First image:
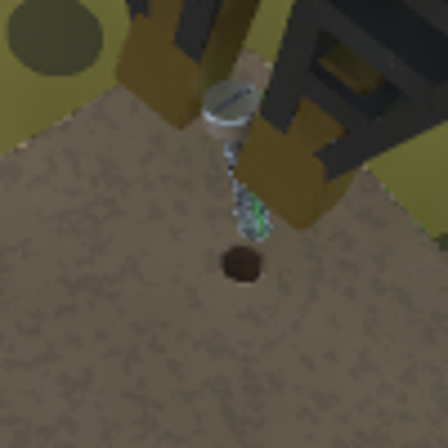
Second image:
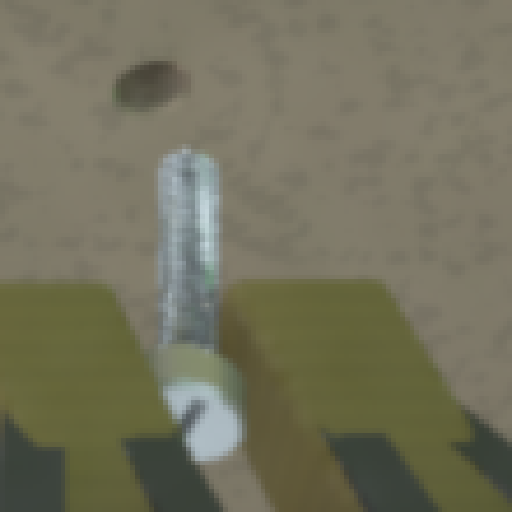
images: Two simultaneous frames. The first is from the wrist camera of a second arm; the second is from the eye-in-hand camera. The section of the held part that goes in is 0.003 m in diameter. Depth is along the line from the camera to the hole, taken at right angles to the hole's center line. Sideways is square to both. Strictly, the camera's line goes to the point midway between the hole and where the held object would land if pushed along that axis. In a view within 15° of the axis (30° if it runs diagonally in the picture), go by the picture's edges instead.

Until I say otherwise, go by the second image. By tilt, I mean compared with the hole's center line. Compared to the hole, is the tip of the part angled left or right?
Right.
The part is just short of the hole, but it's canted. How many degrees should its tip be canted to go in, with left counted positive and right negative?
+18°
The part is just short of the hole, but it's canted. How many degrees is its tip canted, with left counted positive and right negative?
-18°
